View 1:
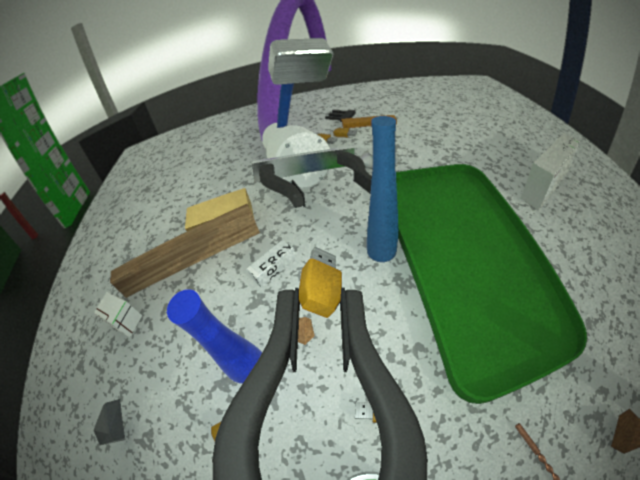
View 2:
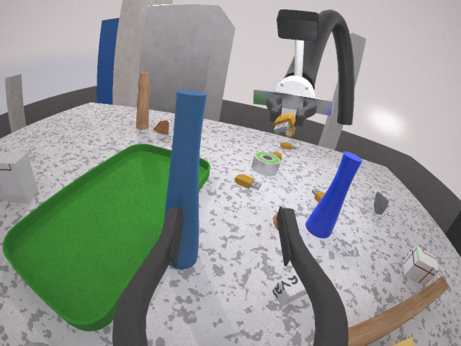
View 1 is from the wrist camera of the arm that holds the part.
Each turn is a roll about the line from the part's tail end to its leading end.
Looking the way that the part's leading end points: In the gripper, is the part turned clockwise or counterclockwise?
Clockwise

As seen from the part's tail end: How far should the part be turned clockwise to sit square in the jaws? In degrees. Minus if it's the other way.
-28

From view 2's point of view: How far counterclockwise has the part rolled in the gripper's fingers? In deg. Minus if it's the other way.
28
